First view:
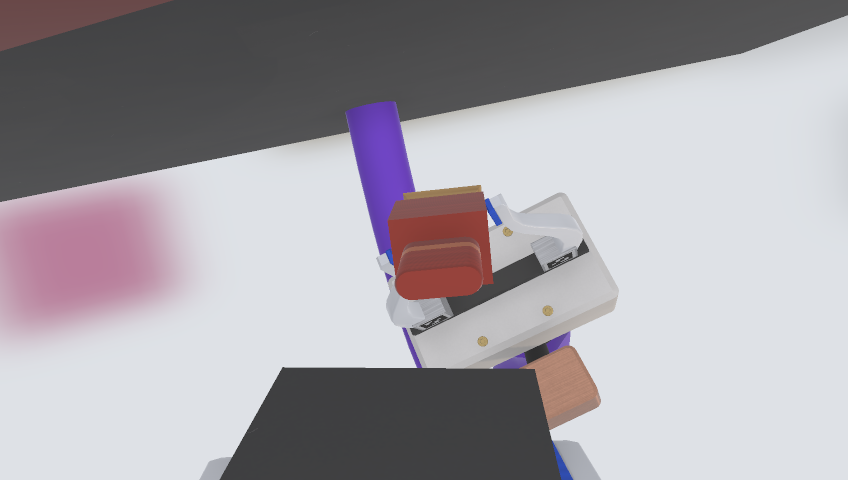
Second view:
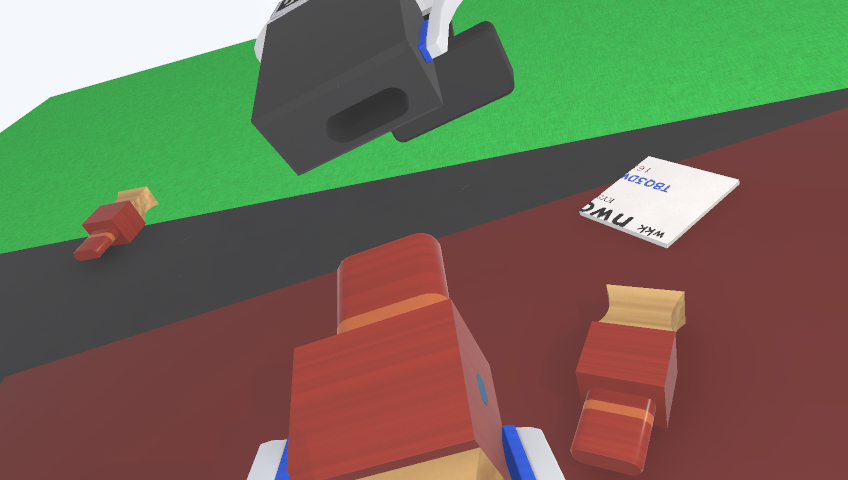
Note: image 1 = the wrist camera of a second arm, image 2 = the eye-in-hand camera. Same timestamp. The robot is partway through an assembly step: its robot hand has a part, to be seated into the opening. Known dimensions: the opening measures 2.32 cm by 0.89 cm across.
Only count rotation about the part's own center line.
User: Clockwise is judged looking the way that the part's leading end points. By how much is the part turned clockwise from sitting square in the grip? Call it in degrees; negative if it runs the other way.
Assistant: -22
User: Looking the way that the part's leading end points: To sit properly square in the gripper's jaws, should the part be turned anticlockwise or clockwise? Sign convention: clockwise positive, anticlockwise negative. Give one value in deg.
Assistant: 22
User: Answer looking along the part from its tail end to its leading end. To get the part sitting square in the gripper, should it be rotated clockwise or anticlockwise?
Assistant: Clockwise
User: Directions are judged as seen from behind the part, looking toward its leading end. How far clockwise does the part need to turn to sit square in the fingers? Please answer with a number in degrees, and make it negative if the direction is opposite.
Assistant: 22
